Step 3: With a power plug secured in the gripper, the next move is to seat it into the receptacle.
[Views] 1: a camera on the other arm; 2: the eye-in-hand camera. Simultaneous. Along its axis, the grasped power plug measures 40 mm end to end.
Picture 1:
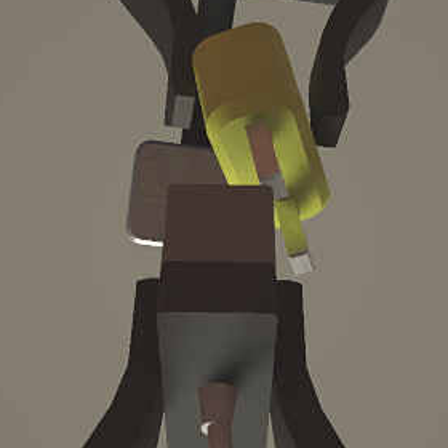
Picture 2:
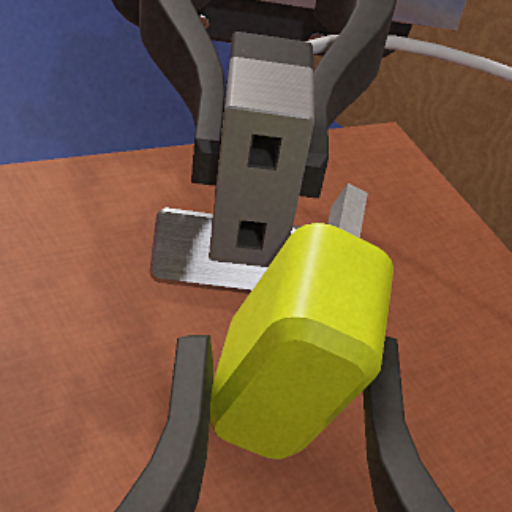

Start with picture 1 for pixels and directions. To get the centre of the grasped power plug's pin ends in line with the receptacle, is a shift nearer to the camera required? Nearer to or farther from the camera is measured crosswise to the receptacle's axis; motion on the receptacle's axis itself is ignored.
Yes
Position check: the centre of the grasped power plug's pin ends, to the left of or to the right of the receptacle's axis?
Right
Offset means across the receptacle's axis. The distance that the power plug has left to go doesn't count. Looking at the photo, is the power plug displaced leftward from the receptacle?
No
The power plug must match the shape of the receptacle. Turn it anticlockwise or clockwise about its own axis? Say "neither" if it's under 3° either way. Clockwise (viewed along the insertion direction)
Anticlockwise
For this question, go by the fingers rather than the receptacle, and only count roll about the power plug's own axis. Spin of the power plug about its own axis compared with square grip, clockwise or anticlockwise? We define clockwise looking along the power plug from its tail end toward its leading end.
Clockwise
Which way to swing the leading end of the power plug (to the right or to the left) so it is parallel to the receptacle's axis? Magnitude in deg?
Left, 9.5°
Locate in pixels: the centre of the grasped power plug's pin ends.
(289, 229)
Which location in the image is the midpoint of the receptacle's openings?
(219, 267)
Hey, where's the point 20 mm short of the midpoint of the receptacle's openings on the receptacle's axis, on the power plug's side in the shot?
(221, 185)
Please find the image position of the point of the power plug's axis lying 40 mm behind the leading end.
(251, 91)
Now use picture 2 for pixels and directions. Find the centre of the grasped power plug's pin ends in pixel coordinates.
(322, 234)
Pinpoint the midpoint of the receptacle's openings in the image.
(257, 195)
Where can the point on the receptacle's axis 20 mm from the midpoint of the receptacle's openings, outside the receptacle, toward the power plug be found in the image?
(253, 268)
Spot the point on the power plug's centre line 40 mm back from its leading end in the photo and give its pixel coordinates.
(285, 403)
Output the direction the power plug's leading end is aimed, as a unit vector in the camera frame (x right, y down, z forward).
[0.15, -0.72, 0.67]
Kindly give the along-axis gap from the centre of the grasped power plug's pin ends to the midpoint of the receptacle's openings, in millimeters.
11.7 mm
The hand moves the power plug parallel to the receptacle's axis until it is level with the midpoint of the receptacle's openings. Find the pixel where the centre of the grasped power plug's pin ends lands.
(321, 193)
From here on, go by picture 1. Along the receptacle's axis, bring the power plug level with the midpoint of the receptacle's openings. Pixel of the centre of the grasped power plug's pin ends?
(291, 278)
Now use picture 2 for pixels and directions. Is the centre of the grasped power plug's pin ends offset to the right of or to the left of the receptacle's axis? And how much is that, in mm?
Right, 12.6 mm
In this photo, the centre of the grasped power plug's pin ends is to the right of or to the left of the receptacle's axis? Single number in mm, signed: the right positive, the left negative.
+12.6
